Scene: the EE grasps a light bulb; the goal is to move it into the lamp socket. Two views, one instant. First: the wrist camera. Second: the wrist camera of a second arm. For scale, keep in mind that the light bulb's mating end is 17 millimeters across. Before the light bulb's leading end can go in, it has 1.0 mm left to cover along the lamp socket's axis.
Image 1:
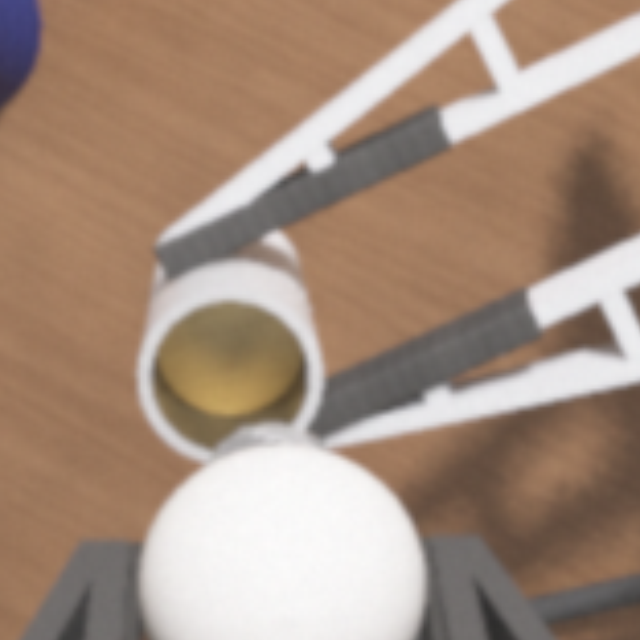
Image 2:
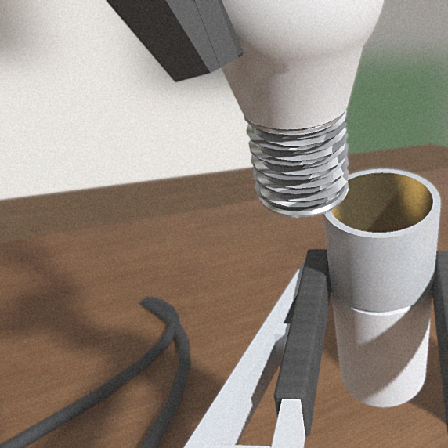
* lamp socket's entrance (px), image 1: (230, 377)
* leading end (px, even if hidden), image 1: (272, 490)
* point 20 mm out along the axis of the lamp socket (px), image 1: (231, 427)
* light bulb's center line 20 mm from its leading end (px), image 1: (277, 541)
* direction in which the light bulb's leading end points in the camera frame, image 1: [0.00, -0.01, 1.00]
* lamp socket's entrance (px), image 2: (380, 200)
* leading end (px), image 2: (302, 191)
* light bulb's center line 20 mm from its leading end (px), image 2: (292, 84)
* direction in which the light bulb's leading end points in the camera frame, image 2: [0.02, 0.70, 0.71]
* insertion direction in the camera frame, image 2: [0.06, 0.72, 0.69]
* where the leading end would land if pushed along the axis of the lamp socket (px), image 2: (303, 196)
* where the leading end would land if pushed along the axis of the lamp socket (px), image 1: (272, 487)

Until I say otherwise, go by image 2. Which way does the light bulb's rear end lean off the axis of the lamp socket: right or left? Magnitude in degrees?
2 degrees right

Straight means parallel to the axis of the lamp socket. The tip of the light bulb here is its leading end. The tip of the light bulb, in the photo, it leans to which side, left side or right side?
left

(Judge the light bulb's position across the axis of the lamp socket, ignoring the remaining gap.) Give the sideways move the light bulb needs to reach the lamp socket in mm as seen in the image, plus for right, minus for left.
+14 mm

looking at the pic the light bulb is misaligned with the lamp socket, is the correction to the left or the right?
to the right

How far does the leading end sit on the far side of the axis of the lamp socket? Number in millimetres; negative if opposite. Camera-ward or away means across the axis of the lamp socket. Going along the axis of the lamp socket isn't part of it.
3

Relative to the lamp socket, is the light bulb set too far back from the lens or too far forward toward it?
Too far back from the lens, 3 mm.

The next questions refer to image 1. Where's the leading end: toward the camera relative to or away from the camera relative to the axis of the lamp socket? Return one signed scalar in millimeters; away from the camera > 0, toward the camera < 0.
14
